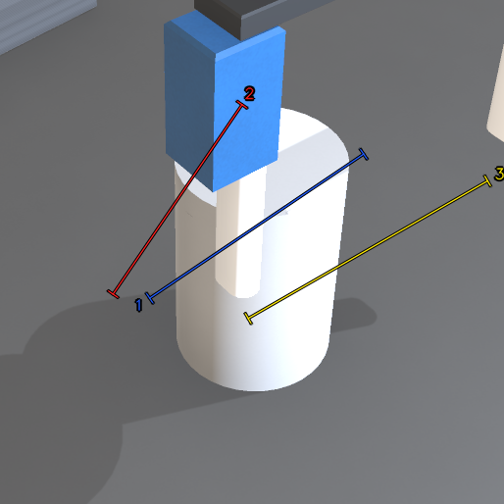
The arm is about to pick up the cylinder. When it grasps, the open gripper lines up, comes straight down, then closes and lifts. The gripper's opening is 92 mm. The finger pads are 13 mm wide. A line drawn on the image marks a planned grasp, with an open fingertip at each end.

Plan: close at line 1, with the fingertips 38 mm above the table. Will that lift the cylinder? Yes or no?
Yes
